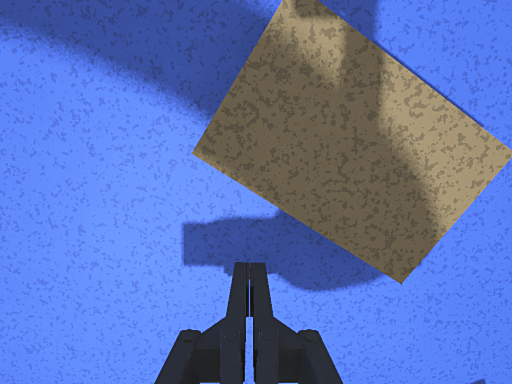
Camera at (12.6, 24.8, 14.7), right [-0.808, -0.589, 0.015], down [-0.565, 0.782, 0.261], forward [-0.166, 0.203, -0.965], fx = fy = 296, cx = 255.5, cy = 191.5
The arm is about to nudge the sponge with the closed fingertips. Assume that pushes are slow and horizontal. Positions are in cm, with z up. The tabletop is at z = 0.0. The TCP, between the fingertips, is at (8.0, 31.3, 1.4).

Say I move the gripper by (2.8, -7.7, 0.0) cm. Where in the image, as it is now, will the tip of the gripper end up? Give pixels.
(301, 115)

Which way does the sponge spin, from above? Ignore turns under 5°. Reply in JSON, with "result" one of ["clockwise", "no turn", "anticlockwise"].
{"result": "clockwise"}

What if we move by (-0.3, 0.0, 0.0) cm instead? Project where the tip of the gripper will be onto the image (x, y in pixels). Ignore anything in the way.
(254, 280)

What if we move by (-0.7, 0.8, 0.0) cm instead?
(252, 295)

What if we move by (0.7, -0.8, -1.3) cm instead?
(247, 247)

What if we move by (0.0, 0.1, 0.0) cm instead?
(248, 279)
